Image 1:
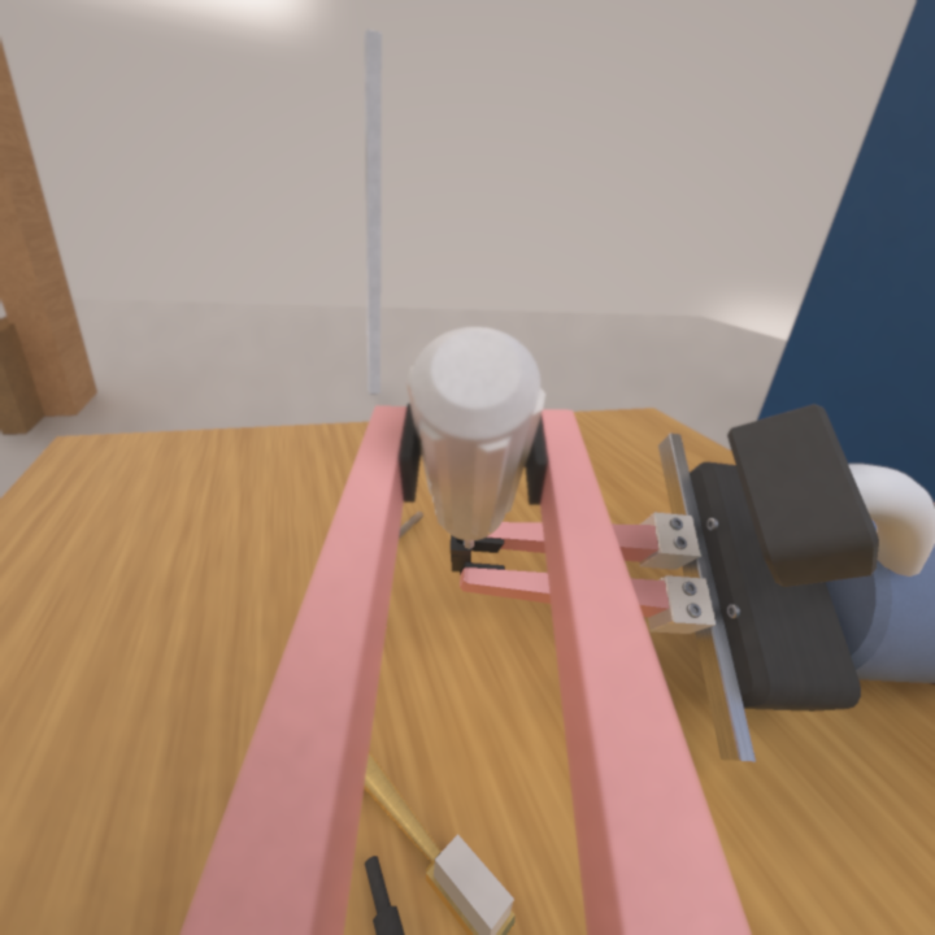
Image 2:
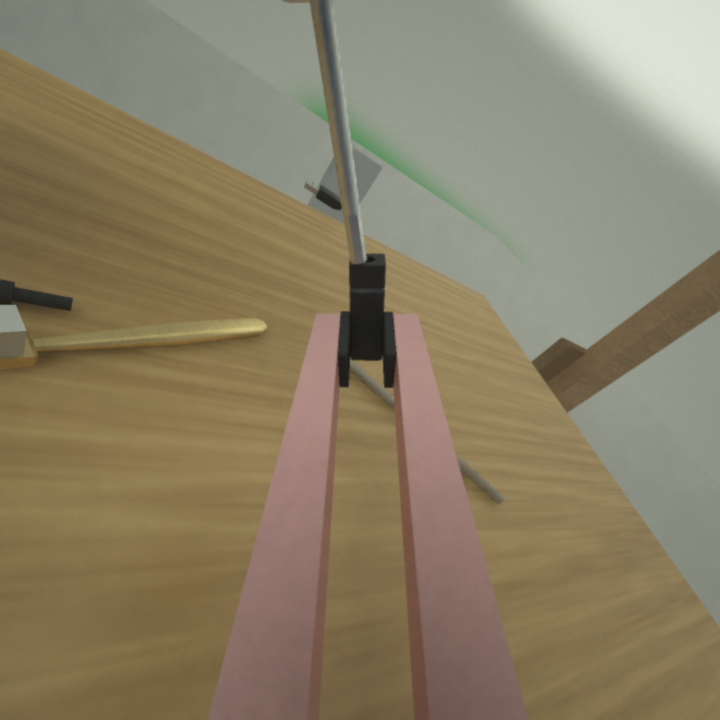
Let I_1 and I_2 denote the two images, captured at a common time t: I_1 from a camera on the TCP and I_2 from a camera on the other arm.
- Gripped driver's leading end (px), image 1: (468, 544)
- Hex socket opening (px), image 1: (461, 539)
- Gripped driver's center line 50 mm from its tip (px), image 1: (470, 499)
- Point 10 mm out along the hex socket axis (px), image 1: (460, 528)
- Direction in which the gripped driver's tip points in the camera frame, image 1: [-0.01, 0.37, 0.93]
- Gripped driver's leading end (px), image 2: (358, 262)
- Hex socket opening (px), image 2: (367, 259)
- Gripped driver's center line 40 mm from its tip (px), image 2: (322, 10)
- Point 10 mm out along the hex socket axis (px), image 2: (368, 211)
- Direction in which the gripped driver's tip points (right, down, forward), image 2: [0.14, 0.81, 0.57]
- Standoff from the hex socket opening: 0 mm
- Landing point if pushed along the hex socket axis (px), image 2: (358, 263)
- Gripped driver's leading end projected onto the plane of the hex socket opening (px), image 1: (468, 544)
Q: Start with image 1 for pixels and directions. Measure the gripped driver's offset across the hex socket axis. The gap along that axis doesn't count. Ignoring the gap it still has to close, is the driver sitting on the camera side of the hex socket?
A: Yes
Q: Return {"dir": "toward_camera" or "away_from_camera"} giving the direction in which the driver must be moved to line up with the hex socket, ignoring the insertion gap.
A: {"dir": "away_from_camera"}
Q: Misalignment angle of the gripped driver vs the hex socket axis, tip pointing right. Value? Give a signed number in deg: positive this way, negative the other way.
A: 0
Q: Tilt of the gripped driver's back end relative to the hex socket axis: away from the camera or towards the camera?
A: Towards
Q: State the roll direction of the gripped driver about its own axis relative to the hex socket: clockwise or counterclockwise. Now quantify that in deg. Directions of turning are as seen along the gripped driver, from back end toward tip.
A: Unclear from this view: probably between 14° clockwise and 15° counterclockwise. A closer look or another angle would help.
